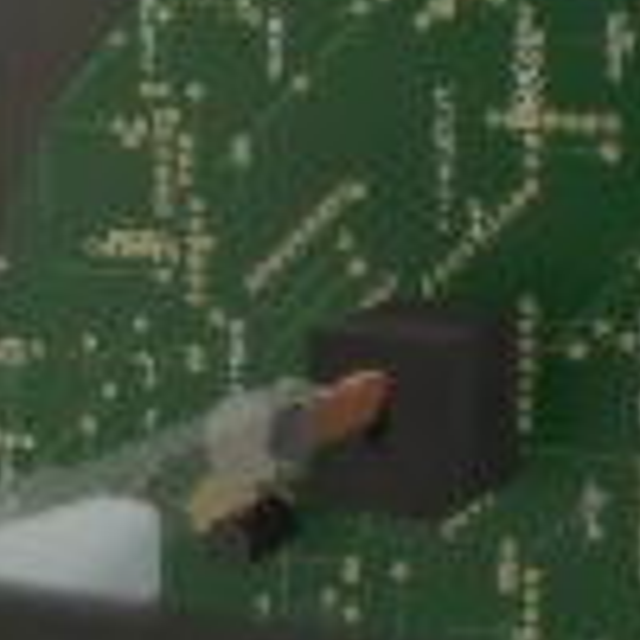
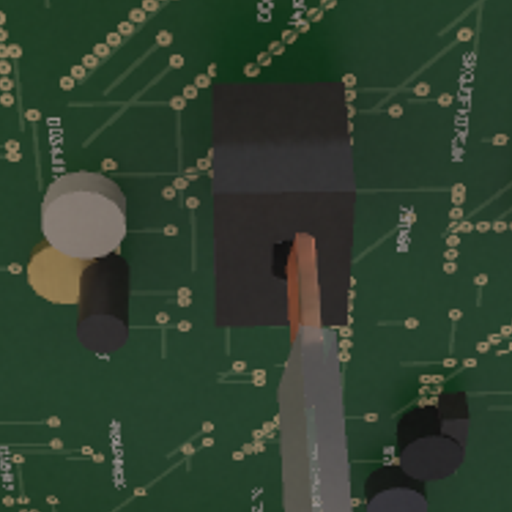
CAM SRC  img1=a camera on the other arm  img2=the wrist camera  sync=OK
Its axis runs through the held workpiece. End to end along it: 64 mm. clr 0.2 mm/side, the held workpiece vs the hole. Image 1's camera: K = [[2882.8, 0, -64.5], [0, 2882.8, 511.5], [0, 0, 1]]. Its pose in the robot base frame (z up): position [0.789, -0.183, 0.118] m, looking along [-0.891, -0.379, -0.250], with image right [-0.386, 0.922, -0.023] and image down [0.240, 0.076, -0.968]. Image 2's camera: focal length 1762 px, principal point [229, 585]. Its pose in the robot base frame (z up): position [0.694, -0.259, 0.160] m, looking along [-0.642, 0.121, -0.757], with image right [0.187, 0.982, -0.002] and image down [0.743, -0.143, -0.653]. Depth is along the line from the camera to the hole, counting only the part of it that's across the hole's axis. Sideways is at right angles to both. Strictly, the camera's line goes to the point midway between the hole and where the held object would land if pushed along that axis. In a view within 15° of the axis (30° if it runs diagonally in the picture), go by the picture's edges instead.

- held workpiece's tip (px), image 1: [379, 388]
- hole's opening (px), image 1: [375, 426]
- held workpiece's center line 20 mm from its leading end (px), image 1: [257, 444]
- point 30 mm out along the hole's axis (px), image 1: [186, 517]
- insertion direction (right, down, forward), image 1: [0.54, -0.22, 0.81]
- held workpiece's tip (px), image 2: [298, 241]
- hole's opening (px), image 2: [283, 261]
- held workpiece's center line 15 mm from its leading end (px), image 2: [307, 371]
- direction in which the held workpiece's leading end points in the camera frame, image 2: [-0.02, -0.76, 0.65]
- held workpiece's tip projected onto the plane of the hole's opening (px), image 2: [297, 228]
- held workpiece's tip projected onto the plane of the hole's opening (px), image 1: [389, 384]
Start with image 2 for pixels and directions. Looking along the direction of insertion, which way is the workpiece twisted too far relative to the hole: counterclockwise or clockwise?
clockwise
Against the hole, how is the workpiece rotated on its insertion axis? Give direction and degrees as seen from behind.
Clockwise 13°
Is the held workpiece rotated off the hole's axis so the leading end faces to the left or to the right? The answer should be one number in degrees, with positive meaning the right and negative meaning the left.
0
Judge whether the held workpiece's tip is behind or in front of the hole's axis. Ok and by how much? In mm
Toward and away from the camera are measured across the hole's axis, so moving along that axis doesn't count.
3.2 mm in front
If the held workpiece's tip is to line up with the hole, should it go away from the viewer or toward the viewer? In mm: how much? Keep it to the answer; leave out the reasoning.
3.2 mm away
